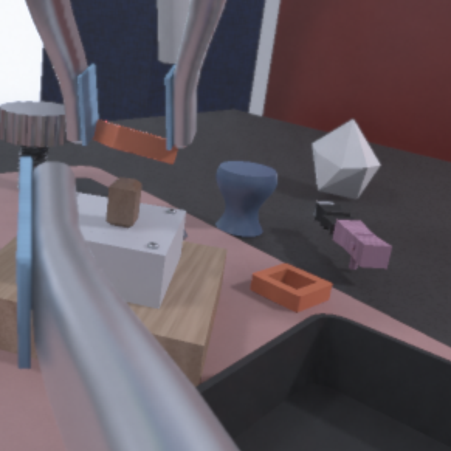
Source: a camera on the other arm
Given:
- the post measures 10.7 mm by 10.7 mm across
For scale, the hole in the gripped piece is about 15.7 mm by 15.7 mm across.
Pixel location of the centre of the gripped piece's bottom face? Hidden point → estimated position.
(131, 151)
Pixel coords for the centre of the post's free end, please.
(126, 180)
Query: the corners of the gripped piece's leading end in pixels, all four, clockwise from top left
(91, 138), (148, 154), (174, 164), (111, 148)
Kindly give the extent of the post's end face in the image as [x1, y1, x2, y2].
[115, 176, 136, 184]
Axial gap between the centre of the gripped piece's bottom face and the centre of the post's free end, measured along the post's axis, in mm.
12 mm
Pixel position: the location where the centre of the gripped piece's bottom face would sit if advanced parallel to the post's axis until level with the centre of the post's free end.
(128, 180)
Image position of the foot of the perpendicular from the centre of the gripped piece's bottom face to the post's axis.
(128, 151)
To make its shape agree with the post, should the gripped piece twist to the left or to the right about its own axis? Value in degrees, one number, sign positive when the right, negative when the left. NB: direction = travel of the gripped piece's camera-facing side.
-32
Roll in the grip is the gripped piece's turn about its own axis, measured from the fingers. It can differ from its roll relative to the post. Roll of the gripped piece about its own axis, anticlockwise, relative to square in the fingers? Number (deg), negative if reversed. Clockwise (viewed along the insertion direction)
34
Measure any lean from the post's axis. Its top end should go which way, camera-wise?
Toward the camera.
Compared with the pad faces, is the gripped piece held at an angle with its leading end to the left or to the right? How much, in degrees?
Left, 14 degrees
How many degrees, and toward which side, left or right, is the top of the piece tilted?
11 degrees, right
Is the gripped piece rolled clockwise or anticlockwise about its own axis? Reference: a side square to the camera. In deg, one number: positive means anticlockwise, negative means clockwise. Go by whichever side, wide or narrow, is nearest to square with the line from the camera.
22
